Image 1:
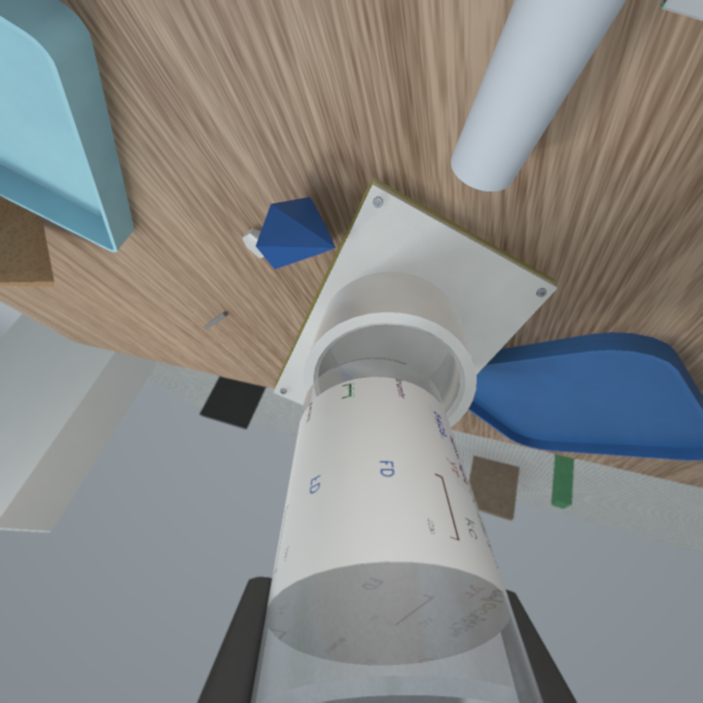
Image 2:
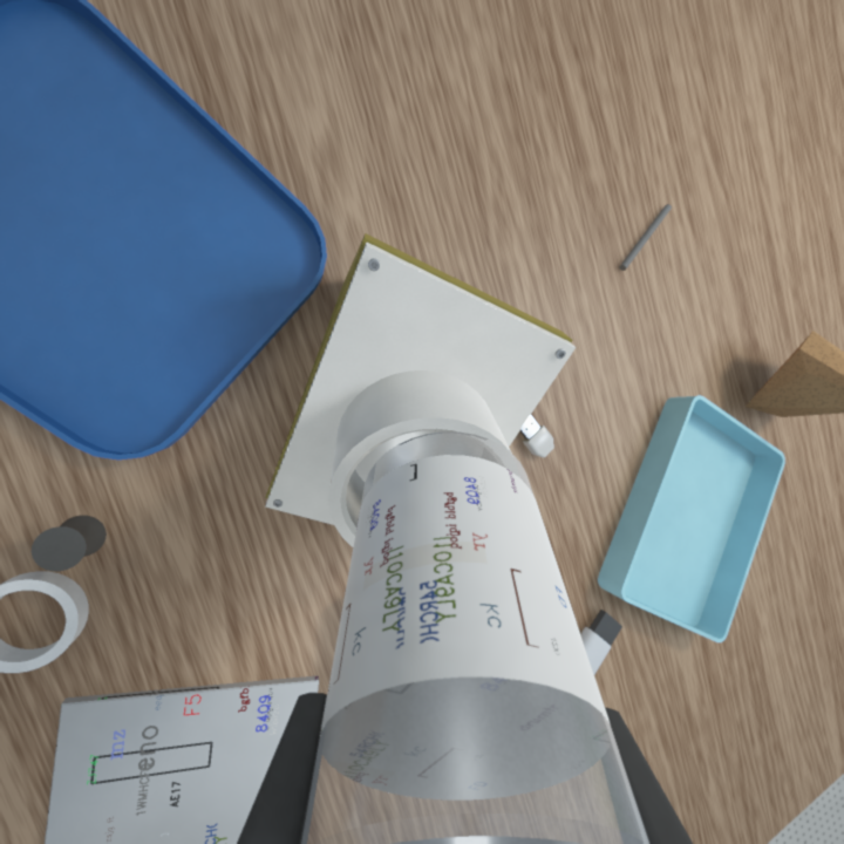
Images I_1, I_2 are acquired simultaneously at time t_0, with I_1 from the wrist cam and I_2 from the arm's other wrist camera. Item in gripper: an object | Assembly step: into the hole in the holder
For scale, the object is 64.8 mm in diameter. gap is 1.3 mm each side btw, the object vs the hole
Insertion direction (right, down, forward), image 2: [-0.10, -0.50, 0.86]
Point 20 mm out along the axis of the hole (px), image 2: (432,536)
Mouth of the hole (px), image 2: (426,501)
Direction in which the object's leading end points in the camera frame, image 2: [0.00, -0.54, 0.84]
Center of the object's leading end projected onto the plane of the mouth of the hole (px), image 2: (443,483)
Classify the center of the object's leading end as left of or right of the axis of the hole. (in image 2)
Right
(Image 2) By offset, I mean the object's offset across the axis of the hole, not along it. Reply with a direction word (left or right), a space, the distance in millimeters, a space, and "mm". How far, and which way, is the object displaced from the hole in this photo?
right 8.0 mm
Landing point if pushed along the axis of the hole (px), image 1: (372,400)
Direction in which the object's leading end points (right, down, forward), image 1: [0.00, -0.54, 0.84]
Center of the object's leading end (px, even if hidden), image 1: (371,412)
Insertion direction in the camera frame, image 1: [0.10, -0.57, 0.82]
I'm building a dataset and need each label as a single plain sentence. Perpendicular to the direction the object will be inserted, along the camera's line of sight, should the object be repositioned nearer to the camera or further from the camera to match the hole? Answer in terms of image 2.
It should be repositioned further from the camera.
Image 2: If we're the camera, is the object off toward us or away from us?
toward us
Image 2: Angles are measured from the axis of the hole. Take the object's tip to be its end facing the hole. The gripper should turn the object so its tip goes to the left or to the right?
So the tip goes to the left.
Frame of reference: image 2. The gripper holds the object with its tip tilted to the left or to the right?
The tip is tilted to the right.
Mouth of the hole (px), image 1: (387,388)
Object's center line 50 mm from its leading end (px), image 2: (454,615)
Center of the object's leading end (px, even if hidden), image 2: (446,496)
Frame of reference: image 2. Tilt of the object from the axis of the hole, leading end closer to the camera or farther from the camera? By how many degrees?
Closer, 1°
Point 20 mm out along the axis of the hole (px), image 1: (386,418)
